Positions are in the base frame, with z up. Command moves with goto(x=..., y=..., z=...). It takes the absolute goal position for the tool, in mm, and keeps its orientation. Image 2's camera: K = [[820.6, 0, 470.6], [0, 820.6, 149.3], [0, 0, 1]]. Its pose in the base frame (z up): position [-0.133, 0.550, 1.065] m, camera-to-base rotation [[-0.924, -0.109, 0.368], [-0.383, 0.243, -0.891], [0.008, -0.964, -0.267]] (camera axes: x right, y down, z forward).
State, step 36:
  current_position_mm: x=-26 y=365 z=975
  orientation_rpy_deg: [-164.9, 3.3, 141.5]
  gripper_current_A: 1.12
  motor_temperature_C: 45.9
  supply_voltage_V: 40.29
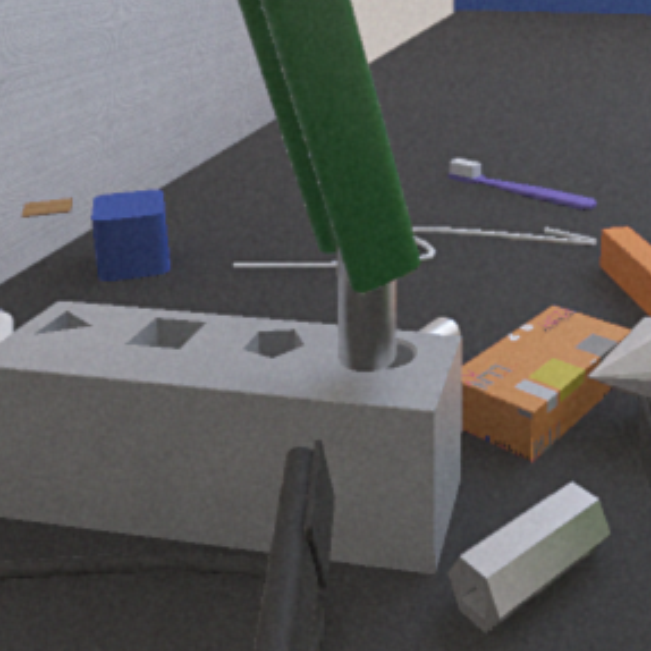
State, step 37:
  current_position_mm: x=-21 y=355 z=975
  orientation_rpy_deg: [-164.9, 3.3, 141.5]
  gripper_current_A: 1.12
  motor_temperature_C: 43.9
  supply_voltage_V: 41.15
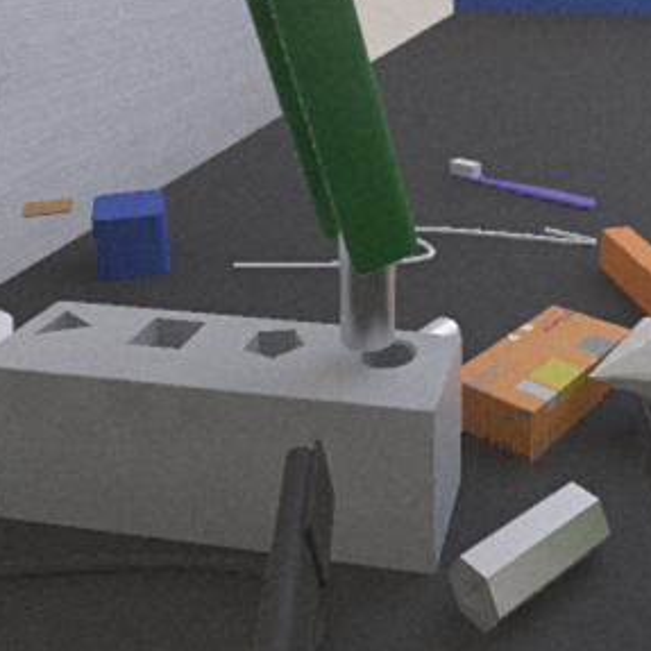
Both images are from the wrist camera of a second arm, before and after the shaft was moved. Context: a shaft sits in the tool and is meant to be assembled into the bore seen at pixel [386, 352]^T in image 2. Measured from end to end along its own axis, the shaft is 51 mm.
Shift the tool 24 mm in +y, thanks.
goto(x=-21, y=379, z=975)

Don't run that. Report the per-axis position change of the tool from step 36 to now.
x=5 y=-10 z=0

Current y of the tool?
355 mm
